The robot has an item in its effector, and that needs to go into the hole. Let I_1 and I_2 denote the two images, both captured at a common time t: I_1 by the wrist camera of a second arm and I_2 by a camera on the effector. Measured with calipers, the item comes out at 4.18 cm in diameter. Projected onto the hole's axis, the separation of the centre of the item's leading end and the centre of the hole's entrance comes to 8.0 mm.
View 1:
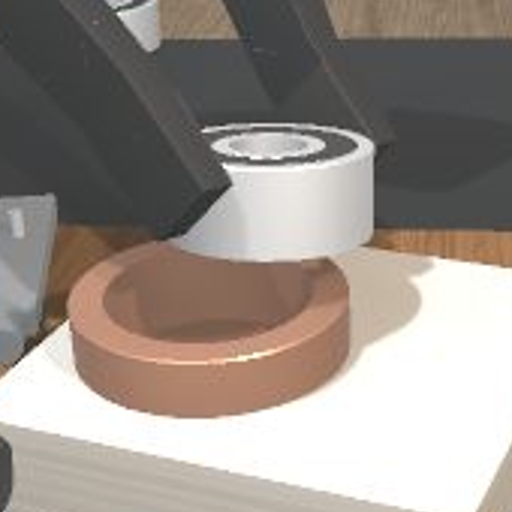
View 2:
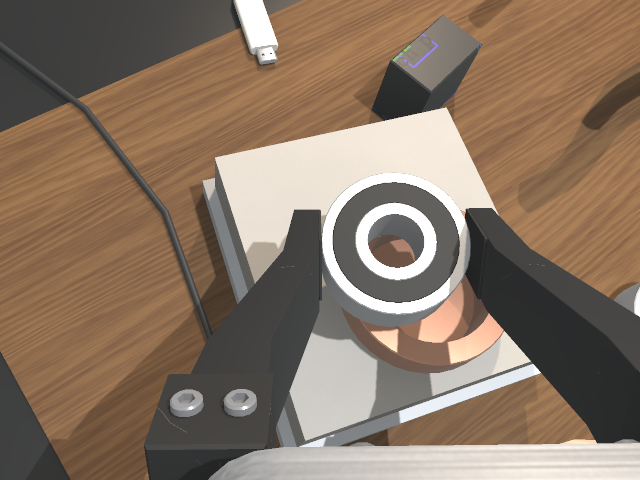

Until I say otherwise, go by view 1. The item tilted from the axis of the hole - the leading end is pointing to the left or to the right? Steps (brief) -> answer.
Leading end at (269,231)
10 mm back along its center line: (268,182)
If it were straight, that would be at (267,185)
The difference has a component of 2.1 px to the right
At about 5.01 px/mm, that's 2.1 / 5.01 = 0.4 mm
Its back end leans asin(0.4 / 10) = 2° that way, so its leading end points to the left
=> left
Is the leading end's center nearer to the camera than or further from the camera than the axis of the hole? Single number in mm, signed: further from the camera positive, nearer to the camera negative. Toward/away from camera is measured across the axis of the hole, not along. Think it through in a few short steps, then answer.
View 1: leading end at (269,231), hole at (208,291)
View 2: leading end at (388,259), hole at (431,277)
Let g be the gap along the axis, d the offset away from view 1's camera, and s the offset to the right in view 1
s ≈ 13.0 mm
In view 1 it looks 11.3 mm out along the axis: 0.89 g + 0.45 d - 0.01 s = 11.3
In view 2 it looks -4.4 mm out along the axis: 0.46 g - 0.89 d + 0.02 s = -4.4
Solving: g = 8.1 mm, d = 9.4 mm
=> 9.4
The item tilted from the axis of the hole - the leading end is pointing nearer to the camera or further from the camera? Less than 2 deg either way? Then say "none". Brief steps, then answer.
If it were straight, the item would be seen about 65° from end-on
It's seen about 74° from end-on
Its back end leans 74 - 65 = 9° further from the camera, so its leading end points nearer to the camera
=> nearer
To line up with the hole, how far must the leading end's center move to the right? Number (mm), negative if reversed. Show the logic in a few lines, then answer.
Leading end at (269,231), hole at (208,291)
Gap along the axis ≈ 8.0 mm
Pushed straight in, it lands at (271,266)
Its miss has a component of 64.1 px to the right
Scale that way ≈ 4.95 px/mm
Offset = 64.1 / 4.95 = 12.9 mm
=> -12.9
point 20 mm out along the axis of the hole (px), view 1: (201,198)
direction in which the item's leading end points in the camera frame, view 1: [0.00, 0.93, 0.36]
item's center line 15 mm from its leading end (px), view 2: (394,243)
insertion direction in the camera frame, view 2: [-0.15, 0.40, 0.91]
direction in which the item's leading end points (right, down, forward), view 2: [-0.01, 0.32, 0.95]
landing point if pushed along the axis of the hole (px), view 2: (382,268)
